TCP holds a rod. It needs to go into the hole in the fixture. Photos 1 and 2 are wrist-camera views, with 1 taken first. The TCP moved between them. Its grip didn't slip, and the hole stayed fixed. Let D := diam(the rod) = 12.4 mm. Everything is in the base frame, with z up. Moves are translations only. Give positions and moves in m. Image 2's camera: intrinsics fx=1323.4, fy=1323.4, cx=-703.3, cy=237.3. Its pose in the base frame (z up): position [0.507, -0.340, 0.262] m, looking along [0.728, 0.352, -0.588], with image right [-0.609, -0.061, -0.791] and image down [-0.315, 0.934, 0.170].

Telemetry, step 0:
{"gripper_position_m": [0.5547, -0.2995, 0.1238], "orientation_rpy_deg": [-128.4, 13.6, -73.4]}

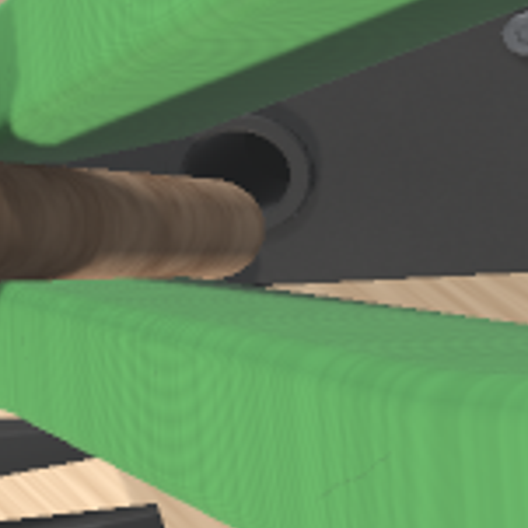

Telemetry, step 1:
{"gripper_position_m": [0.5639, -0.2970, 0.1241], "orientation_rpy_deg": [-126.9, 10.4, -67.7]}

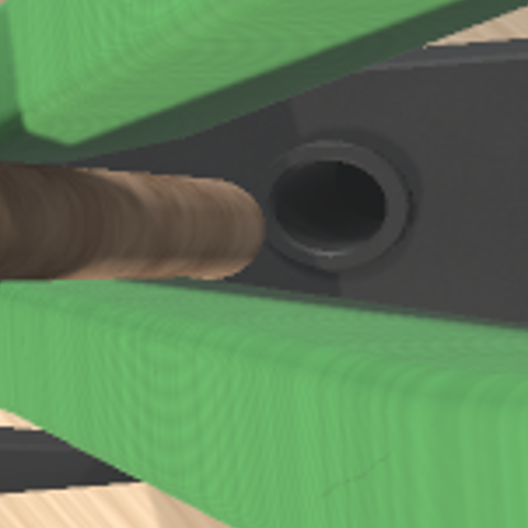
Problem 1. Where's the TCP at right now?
[0.5639, -0.2970, 0.1241]
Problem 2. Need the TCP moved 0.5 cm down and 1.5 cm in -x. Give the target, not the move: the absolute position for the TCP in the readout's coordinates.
[0.5489, -0.2970, 0.1191]
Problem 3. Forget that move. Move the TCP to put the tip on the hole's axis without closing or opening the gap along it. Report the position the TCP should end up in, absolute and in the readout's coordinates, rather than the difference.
[0.5622, -0.2933, 0.1241]
